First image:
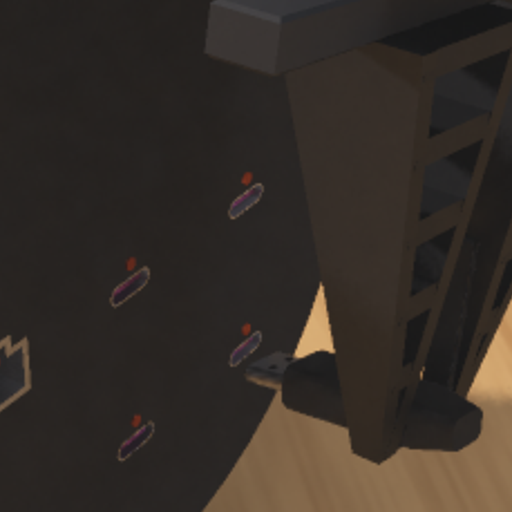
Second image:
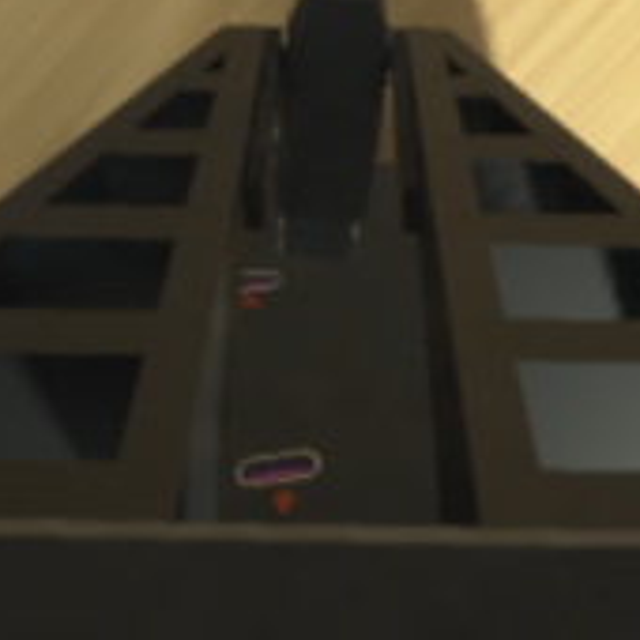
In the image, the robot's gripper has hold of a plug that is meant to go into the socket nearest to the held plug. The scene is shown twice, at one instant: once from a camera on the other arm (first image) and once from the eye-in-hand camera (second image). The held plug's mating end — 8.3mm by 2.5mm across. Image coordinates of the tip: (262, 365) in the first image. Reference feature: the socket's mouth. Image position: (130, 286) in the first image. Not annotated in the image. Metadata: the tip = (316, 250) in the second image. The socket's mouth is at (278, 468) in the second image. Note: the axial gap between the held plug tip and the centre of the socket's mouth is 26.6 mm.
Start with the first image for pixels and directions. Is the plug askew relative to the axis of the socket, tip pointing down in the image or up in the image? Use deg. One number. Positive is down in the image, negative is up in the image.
4.8
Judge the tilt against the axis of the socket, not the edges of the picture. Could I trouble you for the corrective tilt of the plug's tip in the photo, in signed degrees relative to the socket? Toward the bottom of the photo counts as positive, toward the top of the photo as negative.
-4.8°
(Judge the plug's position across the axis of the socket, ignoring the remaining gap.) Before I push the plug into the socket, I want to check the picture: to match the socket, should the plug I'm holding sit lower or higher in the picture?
higher
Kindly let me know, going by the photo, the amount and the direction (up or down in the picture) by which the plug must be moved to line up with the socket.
Up, 3.1 mm
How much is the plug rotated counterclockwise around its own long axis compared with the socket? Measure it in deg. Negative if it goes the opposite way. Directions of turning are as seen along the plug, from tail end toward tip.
-11.9
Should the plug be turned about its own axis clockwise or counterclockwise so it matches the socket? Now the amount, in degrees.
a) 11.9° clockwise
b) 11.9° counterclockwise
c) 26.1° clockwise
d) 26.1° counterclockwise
b
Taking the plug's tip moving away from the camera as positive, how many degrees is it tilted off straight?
7.4°
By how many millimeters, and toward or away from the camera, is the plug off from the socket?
2.7 mm toward the camera.
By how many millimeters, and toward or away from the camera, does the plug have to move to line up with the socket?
2.7 mm away from the camera.
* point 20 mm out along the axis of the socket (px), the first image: (240, 332)
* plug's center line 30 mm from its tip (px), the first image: (446, 423)
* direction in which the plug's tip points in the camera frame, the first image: [-0.76, -0.20, 0.61]
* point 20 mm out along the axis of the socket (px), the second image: (278, 312)
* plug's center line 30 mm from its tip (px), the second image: (340, 11)
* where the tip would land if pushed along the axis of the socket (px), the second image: (313, 458)
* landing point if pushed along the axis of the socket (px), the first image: (113, 302)
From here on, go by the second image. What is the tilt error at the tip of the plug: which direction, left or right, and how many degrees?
Left, 3.7°
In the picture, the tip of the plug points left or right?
left
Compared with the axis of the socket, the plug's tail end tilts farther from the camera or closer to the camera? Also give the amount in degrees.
closer, 8.0°
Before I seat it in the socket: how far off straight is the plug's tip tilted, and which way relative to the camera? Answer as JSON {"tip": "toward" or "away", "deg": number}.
{"tip": "away", "deg": 8.0}
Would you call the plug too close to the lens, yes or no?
No
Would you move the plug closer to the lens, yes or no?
Yes
